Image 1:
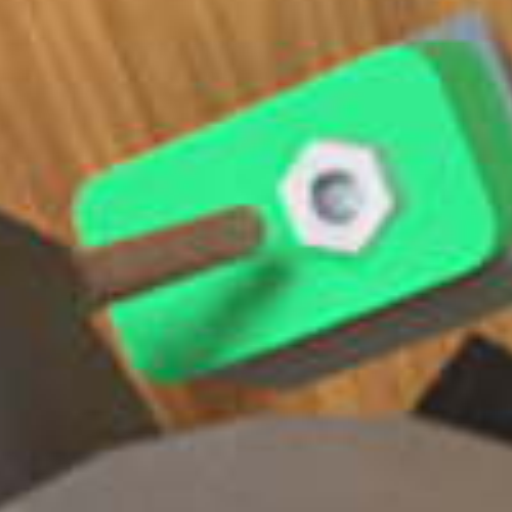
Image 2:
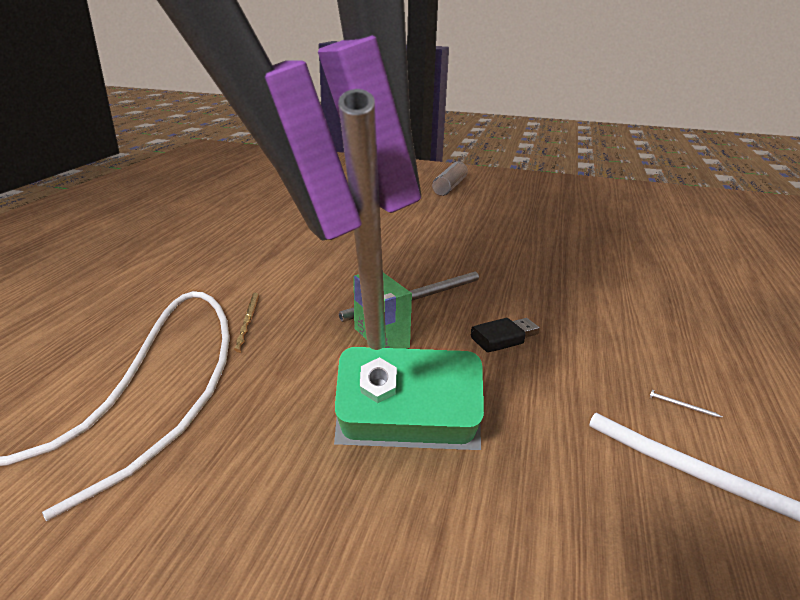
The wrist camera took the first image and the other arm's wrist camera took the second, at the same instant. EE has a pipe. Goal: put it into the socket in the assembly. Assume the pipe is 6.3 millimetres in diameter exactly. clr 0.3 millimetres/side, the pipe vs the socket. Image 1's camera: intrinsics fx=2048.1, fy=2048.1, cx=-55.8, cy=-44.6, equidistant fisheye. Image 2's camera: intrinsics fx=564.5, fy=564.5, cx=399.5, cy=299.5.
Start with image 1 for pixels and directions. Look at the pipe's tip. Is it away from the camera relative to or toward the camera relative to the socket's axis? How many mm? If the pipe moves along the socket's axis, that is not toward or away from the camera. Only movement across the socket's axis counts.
0.4 mm away
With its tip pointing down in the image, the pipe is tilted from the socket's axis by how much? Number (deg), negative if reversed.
0
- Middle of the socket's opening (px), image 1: (334, 196)
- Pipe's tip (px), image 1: (242, 231)
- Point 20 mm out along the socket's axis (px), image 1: (280, 214)
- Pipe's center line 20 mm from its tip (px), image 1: (172, 253)
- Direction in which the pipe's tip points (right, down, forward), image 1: [0.50, 0.00, 0.87]
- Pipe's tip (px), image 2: (376, 341)
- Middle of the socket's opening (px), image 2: (378, 376)
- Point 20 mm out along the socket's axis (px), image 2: (376, 356)
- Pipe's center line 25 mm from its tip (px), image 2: (373, 306)
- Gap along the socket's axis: 31.9 mm
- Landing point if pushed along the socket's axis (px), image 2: (379, 375)
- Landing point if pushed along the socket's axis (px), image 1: (332, 201)
